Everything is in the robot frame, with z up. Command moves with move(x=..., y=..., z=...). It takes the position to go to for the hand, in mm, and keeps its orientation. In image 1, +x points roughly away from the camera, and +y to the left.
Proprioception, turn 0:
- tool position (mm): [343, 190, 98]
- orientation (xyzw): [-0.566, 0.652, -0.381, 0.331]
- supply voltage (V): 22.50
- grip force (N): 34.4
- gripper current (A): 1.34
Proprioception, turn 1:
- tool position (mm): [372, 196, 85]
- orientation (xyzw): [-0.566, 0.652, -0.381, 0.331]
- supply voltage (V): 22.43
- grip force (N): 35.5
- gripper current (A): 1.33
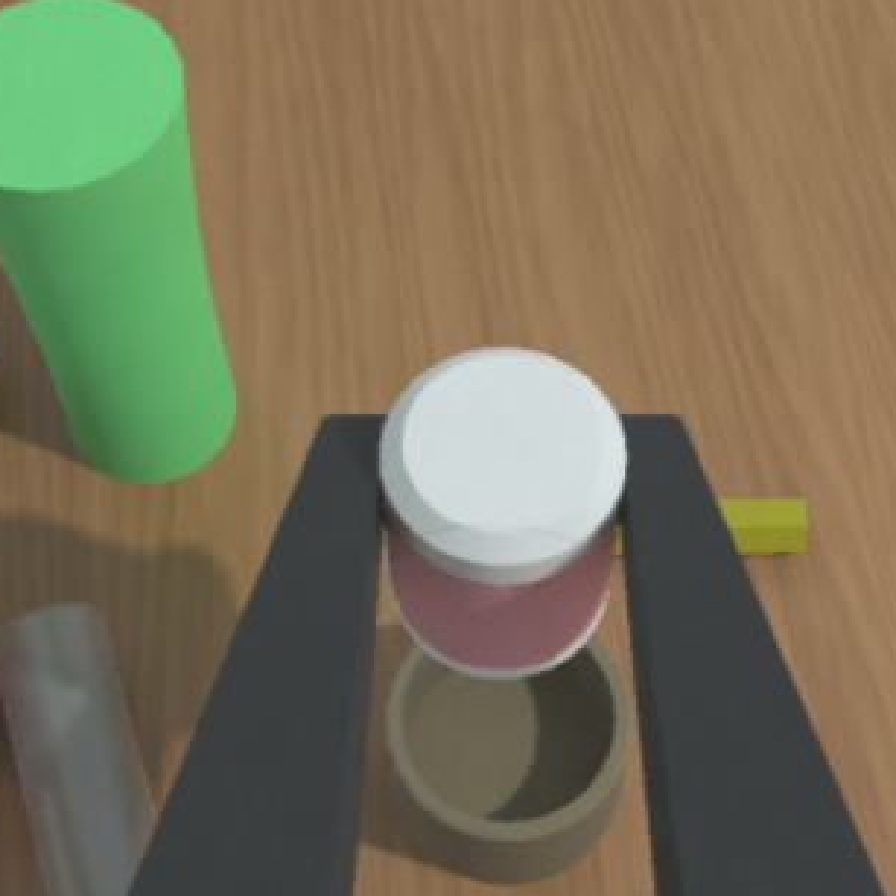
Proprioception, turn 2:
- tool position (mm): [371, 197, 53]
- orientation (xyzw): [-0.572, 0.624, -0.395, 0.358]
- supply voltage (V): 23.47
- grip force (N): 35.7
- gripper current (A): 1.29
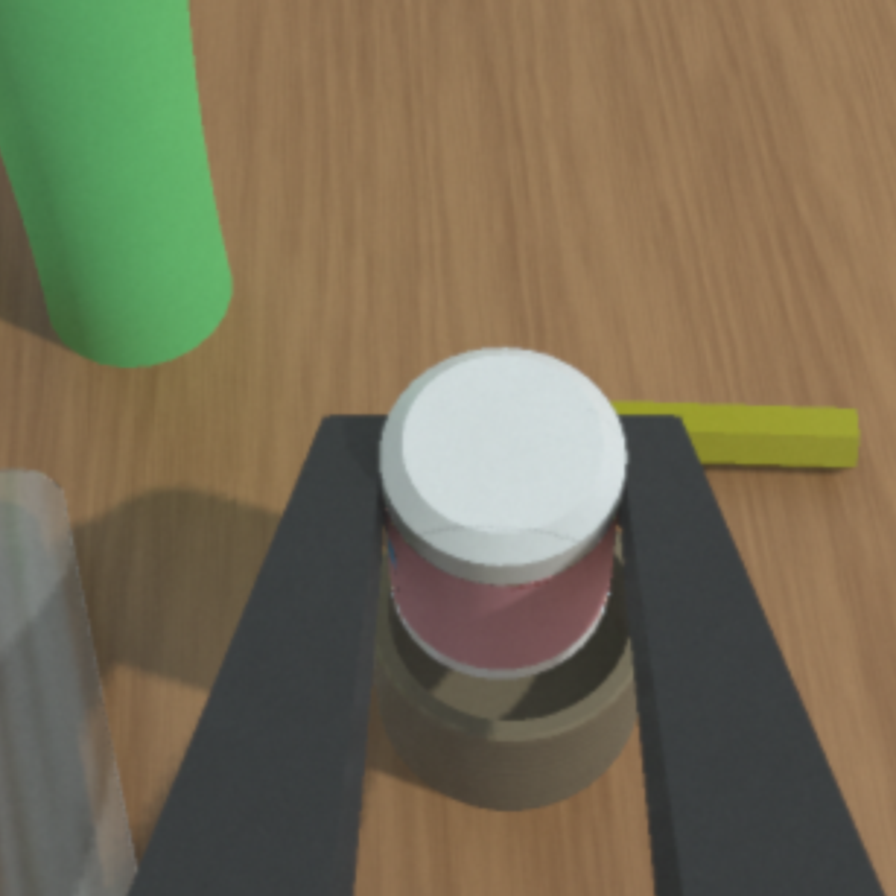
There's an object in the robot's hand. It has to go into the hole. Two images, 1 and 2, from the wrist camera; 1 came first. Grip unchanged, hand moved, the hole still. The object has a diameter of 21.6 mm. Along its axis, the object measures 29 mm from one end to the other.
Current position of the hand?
[371, 197, 53]

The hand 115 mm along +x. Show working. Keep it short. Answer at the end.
Now at [371, 197, 53]
Move by [115, 0, 0]
x: 371 + 115 = 486
y: 197 + 0 = 197
z: 53 + 0 = 53
So: move(x=486, y=197, z=53)
